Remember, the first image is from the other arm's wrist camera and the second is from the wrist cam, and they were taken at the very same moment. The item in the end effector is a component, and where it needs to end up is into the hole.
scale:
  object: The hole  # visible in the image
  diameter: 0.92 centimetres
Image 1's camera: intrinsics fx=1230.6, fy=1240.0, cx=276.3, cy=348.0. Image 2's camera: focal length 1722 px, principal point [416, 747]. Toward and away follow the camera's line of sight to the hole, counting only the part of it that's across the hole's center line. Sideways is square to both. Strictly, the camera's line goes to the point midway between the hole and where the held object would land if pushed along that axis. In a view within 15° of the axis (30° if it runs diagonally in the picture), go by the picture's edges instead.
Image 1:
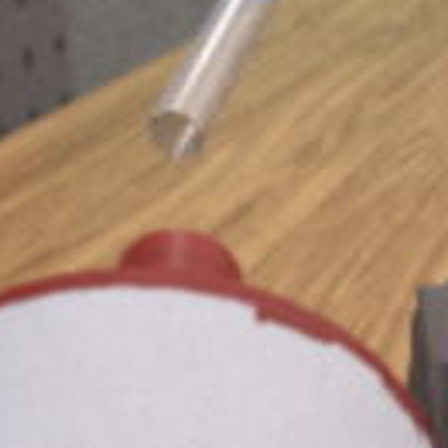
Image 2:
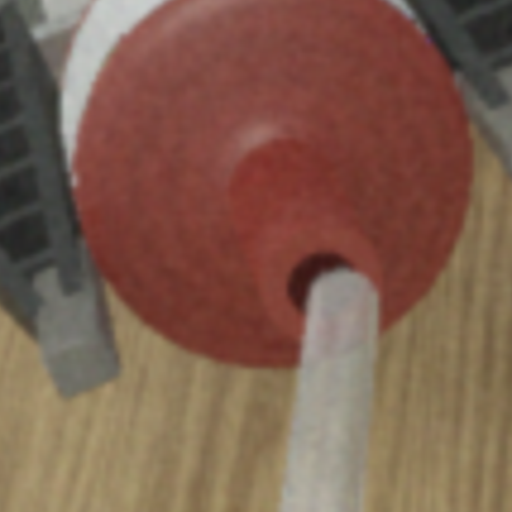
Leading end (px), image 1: [174, 135]
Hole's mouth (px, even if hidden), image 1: [179, 281]
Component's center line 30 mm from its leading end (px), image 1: [236, 25]
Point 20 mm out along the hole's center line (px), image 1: [189, 190]
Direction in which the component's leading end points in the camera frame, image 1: [-0.25, 0.67, -0.70]
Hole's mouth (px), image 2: [322, 285]
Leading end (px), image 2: [344, 302]
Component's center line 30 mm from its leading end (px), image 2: [329, 442]
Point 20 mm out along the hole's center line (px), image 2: [352, 355]
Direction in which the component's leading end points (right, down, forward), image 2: [0.02, -0.67, 0.74]
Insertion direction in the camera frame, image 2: [-0.22, -0.62, 0.76]
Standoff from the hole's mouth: 21.6 mm
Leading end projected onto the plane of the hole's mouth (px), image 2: [312, 229]
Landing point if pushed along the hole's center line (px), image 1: [161, 232]

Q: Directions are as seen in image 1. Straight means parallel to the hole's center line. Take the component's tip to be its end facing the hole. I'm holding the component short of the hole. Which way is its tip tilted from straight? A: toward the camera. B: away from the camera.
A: B

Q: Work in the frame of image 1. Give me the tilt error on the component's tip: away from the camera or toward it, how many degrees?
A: Away from the camera, 5°

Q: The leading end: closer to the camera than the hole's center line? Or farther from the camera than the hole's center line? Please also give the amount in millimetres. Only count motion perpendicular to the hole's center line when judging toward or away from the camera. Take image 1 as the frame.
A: Closer, 7.0 mm

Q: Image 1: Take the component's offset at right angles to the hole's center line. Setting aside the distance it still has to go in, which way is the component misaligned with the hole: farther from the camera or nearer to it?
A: Nearer

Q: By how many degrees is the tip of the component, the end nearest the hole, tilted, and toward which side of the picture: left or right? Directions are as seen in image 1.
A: 13° to the left

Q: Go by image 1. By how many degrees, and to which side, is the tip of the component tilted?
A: 13° to the left

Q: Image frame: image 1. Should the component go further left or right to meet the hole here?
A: right

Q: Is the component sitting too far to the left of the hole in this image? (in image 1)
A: Yes
